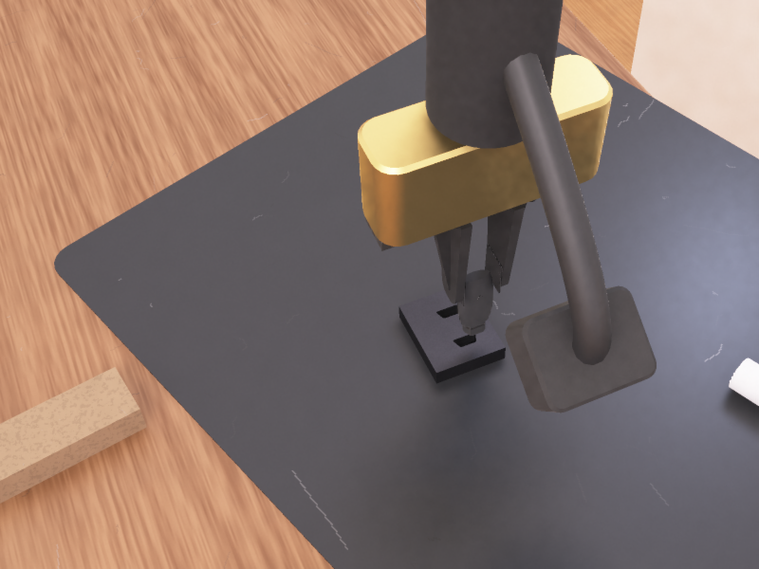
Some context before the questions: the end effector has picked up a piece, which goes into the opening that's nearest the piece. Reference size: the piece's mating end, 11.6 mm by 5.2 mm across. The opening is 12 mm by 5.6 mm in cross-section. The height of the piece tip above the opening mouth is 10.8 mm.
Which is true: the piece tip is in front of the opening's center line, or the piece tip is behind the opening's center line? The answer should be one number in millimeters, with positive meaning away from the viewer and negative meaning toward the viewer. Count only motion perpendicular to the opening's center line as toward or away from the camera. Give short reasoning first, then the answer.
Tip at x=475, y=331, opening at x=466, y=340
Gap along the axis ≈ 10.8 mm
Pushed straight in, it lands at x=474, y=344
Its miss has a component of 3.7 px toward the viewer
Scale that way ≈ 1.62 px/mm
Offset = 3.7 / 1.62 = 2.3 mm
=> -2.3

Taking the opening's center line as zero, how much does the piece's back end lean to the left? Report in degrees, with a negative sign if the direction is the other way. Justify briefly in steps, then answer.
Tip at x=475, y=331
30 mm back along its center line: x=475, y=283
If it were straight, that would be at x=477, y=291
The difference has a component of 1.9 px to the left
At about 2.16 px/mm, that's 1.9 / 2.16 = 0.9 mm
Its back end leans asin(0.9 / 30) = 2° that way, so its tip points to the right
=> 2

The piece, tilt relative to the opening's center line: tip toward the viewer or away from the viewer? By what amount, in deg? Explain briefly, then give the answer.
If it were straight, the piece would be seen about 38° from end-on
It's seen about 48° from end-on
Its back end leans 48 - 38 = 10° away from the viewer, so its tip points toward the viewer
=> toward, 10°

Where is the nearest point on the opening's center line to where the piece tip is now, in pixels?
x=466, y=327

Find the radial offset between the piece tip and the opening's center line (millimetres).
4.9 mm
